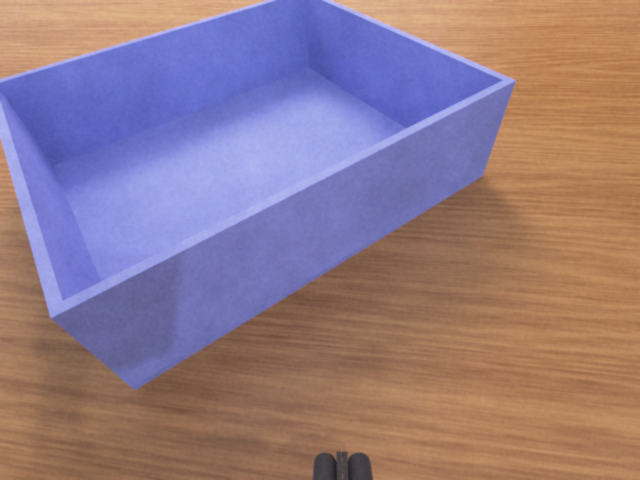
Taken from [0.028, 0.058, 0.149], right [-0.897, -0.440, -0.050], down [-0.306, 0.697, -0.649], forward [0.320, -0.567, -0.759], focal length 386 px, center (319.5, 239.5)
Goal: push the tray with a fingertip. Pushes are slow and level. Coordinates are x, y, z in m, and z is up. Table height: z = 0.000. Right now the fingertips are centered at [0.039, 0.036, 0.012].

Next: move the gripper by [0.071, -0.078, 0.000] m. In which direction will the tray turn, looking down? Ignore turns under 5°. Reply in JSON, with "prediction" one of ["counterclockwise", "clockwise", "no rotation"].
{"prediction": "no rotation"}

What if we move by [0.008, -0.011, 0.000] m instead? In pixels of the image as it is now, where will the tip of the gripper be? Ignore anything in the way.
[334, 422]
